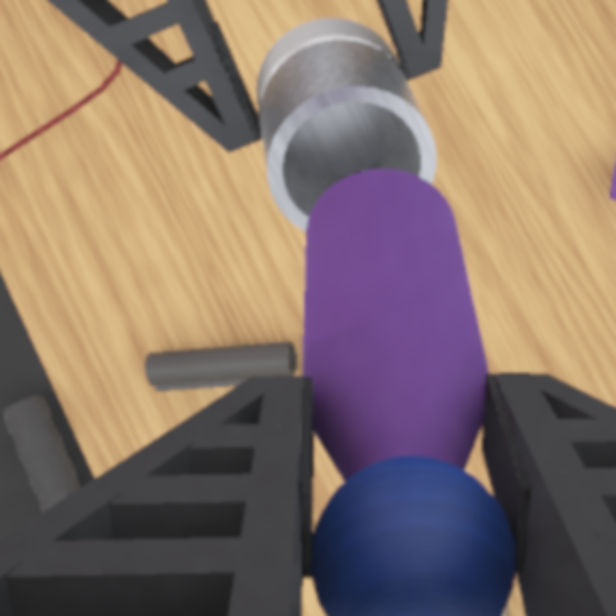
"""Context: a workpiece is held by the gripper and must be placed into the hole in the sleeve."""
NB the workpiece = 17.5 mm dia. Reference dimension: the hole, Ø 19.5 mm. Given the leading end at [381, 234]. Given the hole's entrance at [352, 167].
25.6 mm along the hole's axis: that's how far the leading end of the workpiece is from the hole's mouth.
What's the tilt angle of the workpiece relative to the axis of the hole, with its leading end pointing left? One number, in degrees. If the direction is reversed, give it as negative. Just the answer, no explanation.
-6

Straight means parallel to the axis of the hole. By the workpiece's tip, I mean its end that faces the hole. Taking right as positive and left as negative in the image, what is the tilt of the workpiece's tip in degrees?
6°

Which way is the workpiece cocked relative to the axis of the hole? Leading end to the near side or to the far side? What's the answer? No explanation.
far side

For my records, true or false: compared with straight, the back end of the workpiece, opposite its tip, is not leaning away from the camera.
True

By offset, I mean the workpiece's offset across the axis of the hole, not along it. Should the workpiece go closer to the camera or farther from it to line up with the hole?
Farther
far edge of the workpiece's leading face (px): [397, 291]
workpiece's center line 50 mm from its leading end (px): [413, 568]
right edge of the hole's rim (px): [419, 147]
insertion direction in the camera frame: [-0.14, -0.57, 0.81]
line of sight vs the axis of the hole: 27°
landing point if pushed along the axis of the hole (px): [352, 140]
